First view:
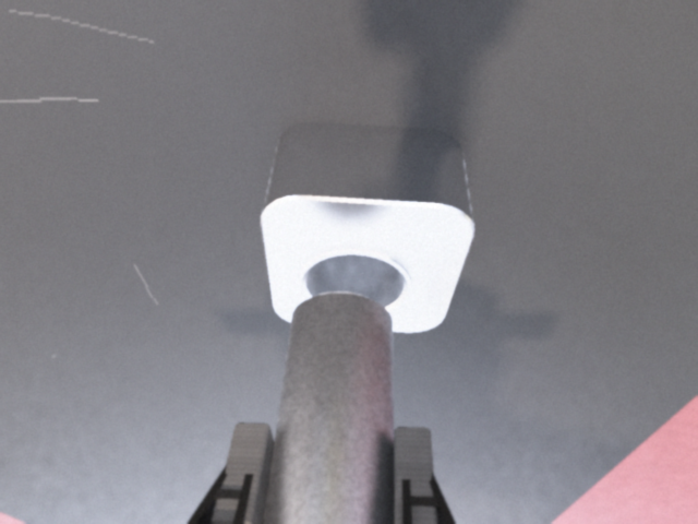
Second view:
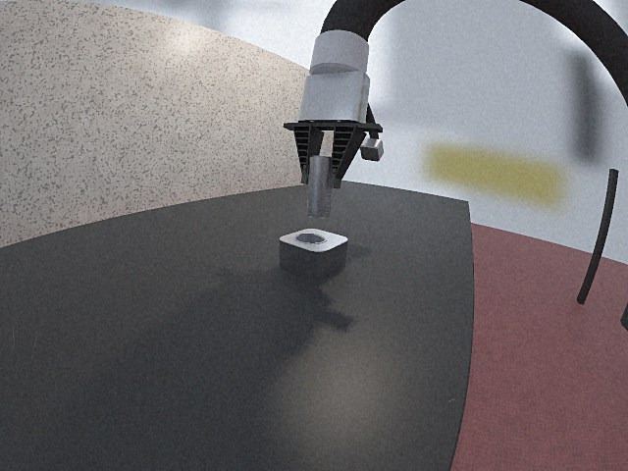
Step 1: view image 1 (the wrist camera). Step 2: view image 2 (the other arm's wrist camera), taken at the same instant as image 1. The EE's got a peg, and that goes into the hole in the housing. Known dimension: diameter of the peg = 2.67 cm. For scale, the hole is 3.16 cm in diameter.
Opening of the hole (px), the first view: [354, 288]
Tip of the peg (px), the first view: [342, 316]
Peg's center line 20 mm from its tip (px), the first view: [337, 386]
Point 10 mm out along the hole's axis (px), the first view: [353, 315]
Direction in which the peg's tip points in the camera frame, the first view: [0.05, -0.78, 0.63]
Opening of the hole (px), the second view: [310, 237]
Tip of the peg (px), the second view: [318, 215]
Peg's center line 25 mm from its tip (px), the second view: [319, 194]
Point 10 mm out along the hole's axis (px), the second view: [310, 229]
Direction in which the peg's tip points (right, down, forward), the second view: [-0.06, 0.95, 0.30]
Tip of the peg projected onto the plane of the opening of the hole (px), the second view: [316, 234]
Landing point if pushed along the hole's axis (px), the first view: [346, 253]
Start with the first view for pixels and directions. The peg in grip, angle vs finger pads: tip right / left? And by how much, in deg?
0 degrees
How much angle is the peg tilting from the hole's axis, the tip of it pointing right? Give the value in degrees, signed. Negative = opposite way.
0
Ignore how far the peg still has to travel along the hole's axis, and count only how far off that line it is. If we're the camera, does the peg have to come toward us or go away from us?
away from us
